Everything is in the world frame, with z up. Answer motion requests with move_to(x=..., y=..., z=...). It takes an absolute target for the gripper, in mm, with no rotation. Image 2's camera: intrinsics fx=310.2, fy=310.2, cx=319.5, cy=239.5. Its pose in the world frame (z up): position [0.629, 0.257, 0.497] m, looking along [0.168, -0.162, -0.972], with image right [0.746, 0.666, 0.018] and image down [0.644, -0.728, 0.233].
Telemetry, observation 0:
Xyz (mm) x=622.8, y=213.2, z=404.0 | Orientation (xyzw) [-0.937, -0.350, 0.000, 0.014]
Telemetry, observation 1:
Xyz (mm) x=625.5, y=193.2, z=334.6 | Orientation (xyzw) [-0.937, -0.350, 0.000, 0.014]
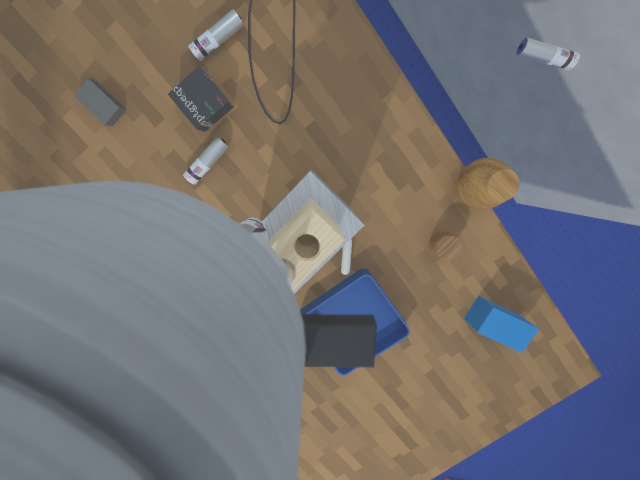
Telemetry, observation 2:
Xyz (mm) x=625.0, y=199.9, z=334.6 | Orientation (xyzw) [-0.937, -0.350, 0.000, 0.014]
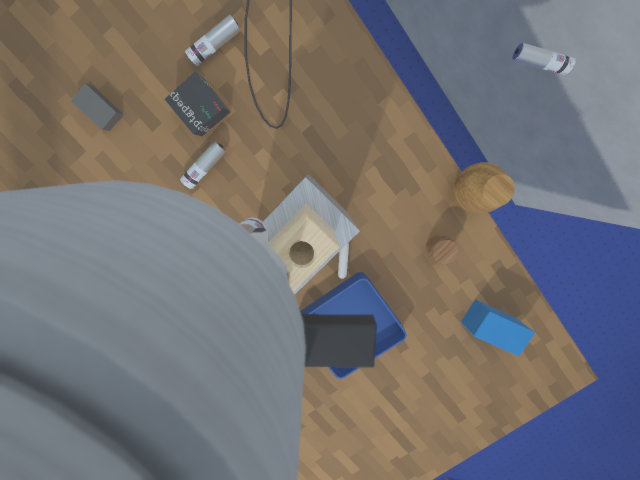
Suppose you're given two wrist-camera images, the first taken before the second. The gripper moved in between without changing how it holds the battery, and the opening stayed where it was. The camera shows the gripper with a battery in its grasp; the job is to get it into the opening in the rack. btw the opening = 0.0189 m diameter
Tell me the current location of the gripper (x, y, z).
x=625.0, y=199.9, z=334.6
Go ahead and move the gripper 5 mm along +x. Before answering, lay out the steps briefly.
Now at x=625.0, y=199.9, z=334.6
Move by x=5.0, y=0.0, z=0.0
x: 625.0 + 5.0 = 630.0
y: 199.9 + 0.0 = 199.9
z: 334.6 + 0.0 = 334.6
Answer: move_to(x=630.0, y=199.9, z=334.6)
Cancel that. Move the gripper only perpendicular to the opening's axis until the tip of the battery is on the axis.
move_to(x=662.8, y=205.6, z=334.6)
